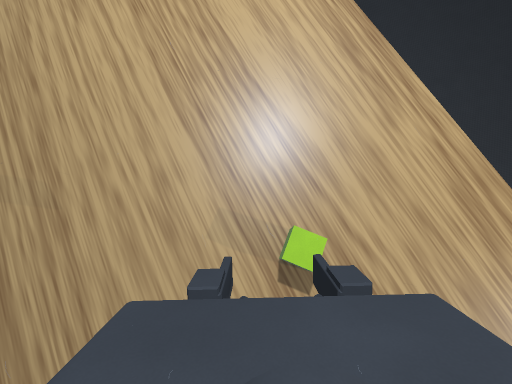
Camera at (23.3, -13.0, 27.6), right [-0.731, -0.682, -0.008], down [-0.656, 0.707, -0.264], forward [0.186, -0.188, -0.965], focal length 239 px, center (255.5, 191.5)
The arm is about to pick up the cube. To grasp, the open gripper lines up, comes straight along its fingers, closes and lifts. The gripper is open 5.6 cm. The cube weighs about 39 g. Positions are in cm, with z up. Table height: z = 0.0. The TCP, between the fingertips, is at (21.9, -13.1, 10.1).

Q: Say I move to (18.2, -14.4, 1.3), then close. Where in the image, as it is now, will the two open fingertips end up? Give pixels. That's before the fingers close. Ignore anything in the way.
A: (275, 282) and (329, 280)

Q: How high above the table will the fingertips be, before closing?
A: 1.3 cm

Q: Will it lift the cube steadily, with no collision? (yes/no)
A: no
